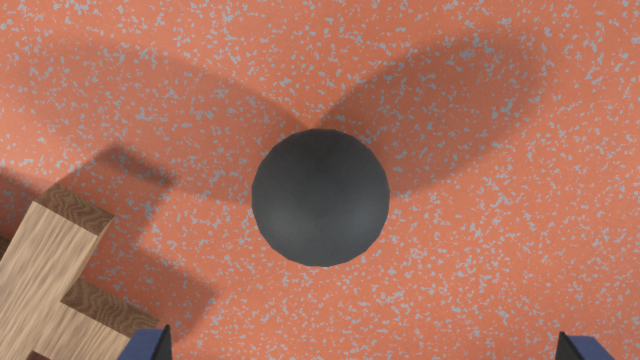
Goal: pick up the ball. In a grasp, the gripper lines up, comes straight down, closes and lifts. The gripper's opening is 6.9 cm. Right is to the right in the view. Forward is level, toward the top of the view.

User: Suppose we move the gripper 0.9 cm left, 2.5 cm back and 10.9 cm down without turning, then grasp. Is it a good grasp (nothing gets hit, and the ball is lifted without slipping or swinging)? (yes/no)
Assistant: yes

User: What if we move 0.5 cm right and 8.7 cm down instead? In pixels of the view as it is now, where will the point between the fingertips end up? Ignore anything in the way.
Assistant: (358, 187)

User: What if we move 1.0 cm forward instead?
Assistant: (365, 298)

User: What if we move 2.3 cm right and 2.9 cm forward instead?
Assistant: (506, 196)

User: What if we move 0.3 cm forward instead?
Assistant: (364, 333)
